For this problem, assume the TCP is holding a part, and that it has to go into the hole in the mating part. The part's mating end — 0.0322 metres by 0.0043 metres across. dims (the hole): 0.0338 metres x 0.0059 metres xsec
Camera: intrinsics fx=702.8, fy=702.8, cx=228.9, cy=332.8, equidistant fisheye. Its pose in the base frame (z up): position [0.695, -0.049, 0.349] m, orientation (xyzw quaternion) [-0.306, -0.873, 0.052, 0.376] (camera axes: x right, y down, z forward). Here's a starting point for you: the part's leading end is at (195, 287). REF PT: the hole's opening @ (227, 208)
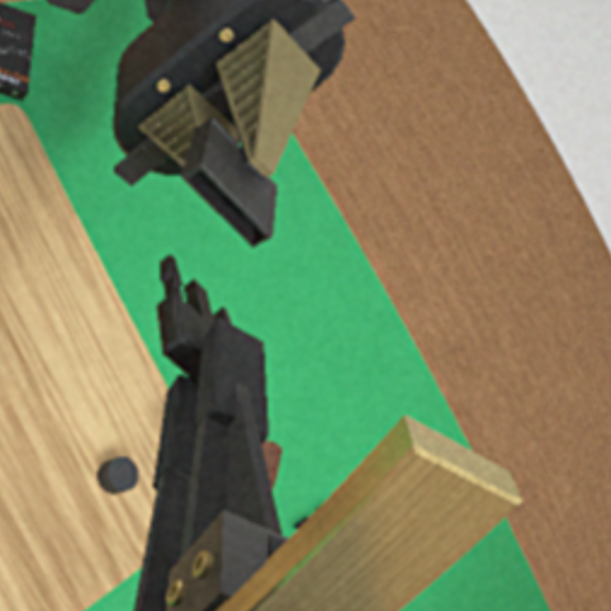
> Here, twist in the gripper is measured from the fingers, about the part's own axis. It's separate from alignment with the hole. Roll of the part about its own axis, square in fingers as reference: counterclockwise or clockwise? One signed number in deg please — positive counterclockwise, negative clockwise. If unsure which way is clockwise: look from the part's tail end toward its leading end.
-20.9
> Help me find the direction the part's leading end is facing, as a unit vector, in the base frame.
[-0.76, -0.45, -0.48]
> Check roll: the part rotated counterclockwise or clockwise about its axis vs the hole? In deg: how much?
clockwise, 2.6°
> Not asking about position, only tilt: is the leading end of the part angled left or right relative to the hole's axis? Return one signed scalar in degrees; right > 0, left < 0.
-12.8
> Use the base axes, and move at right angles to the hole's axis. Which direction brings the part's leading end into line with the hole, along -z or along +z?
+z
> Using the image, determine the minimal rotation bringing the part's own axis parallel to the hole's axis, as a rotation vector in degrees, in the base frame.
[-8, 17, -3]
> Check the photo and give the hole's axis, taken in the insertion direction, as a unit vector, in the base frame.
[-0.88, -0.45, -0.17]
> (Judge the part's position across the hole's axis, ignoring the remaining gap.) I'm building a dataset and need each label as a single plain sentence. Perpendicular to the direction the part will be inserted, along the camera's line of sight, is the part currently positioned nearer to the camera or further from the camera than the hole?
It is positioned further from the camera.
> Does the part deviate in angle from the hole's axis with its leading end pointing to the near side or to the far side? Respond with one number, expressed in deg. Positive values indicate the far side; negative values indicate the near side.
14.7
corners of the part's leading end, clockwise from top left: (158, 261), (170, 253), (229, 312), (218, 320)
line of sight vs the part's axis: 32.7°
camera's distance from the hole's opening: 23.0 cm
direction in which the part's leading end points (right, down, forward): [-0.16, -0.58, 0.80]
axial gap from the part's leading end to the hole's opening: 28.8 mm
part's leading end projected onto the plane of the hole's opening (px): (207, 227)
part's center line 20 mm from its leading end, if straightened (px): (185, 336)
